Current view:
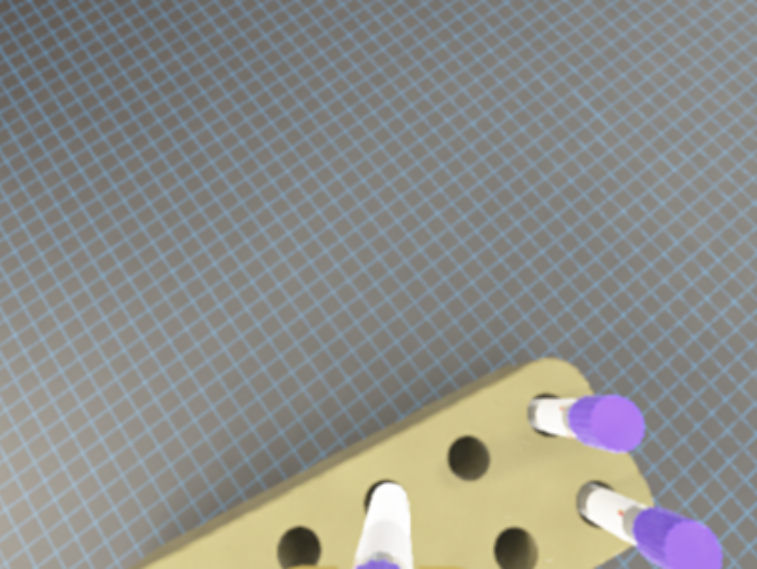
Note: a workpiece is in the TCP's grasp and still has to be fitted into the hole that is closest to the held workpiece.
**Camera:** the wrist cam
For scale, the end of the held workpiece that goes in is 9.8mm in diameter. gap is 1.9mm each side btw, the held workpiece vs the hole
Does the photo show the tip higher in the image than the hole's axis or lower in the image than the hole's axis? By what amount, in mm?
3.3 mm higher

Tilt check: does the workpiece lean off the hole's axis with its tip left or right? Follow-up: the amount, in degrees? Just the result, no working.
2° right

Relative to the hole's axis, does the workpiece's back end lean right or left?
left

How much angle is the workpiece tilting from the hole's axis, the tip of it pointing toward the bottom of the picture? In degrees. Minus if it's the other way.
0
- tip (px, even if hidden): (390, 502)
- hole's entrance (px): (385, 503)
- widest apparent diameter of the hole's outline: 48 px
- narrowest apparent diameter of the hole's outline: 44 px
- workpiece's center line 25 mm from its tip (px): (387, 524)
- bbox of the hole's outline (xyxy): [363, 479, 407, 527]
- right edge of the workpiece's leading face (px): (405, 502)
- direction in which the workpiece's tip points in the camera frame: [0.04, 0.28, 0.96]

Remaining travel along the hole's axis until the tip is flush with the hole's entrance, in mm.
Unclear from nearly end-on: probably 9 to 27 mm. A look from the side would settle it.
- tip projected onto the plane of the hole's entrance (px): (388, 491)
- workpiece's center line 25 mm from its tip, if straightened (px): (392, 524)
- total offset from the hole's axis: 3.5 mm
